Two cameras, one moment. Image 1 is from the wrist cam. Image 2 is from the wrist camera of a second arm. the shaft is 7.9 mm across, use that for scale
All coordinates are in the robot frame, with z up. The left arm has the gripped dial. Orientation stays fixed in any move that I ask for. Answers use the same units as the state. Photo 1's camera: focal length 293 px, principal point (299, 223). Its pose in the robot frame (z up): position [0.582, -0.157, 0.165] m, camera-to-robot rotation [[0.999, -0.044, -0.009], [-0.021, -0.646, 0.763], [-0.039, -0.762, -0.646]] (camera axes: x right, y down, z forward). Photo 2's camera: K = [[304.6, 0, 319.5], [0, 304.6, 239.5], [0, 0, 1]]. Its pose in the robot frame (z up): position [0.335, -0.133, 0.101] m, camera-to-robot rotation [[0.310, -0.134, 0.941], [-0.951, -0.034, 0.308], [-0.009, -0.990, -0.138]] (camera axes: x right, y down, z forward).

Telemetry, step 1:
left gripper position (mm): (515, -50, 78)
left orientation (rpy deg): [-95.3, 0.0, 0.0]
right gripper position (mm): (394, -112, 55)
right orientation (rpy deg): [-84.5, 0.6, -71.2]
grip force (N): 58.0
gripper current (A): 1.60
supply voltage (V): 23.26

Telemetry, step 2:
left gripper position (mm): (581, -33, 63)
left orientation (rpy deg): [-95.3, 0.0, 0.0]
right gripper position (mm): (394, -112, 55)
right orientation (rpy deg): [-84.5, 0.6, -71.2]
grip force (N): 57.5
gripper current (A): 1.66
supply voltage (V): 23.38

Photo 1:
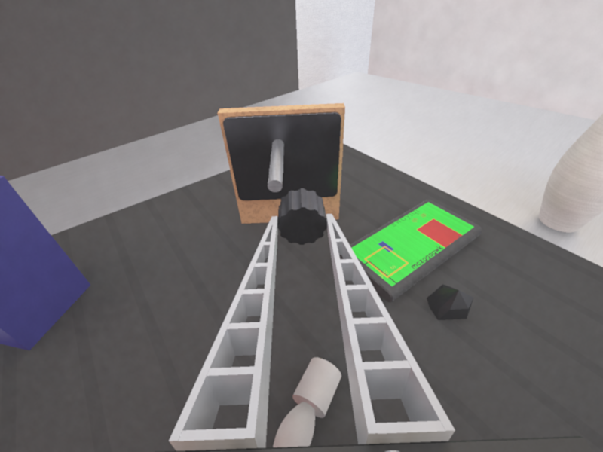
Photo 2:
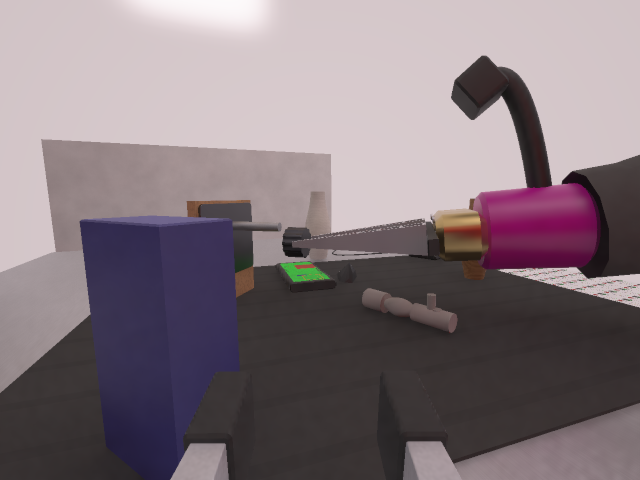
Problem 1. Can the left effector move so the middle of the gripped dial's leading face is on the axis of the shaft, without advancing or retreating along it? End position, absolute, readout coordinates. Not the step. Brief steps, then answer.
Now at (581, -33, 63)
Move by (-14, 0, 15)
x: 581 - 14 = 567
y: -33 + 0 = -33
z: 63 + 15 = 78
Answer: (567, -33, 78)
